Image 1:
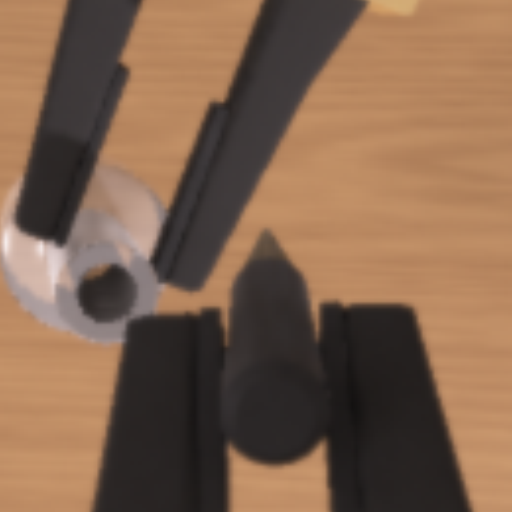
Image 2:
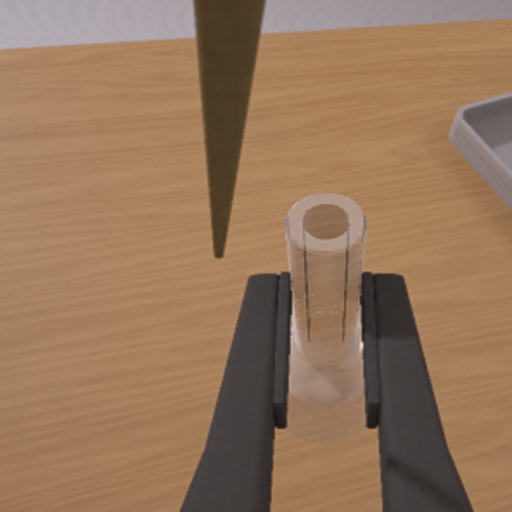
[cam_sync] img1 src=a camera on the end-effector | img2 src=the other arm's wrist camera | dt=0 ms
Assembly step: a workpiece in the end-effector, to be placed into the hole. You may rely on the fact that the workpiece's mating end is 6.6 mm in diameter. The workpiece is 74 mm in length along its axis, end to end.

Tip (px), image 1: (266, 234)
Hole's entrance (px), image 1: (107, 293)
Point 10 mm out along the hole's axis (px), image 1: (114, 308)
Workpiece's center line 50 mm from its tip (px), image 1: (271, 330)
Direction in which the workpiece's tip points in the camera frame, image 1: [-0.01, -0.18, 0.98]
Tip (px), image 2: (218, 254)
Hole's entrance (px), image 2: (326, 221)
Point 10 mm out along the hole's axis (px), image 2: (326, 174)
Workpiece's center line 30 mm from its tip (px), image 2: (228, 31)
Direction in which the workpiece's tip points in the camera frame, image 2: [-0.16, 0.66, 0.73]
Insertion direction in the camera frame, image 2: [0.00, 0.60, 0.80]
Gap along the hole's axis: 9.6 mm
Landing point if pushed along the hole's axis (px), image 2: (228, 296)
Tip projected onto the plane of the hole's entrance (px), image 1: (252, 224)
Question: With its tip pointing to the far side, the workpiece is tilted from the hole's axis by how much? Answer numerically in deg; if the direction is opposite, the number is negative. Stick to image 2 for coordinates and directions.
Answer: -3.8
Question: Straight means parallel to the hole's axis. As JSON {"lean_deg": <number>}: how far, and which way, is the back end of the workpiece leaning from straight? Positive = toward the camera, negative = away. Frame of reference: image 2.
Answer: {"lean_deg": -3.8}
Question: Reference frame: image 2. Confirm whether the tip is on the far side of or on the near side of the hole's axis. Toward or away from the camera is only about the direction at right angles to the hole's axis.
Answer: Near side
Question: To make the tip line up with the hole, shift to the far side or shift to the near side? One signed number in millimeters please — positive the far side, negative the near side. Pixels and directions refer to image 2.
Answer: +12.3
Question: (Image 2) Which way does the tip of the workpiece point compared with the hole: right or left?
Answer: Left
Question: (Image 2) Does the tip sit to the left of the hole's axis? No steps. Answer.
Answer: Yes
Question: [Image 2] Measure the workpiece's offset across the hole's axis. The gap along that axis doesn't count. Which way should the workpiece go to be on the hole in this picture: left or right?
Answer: right
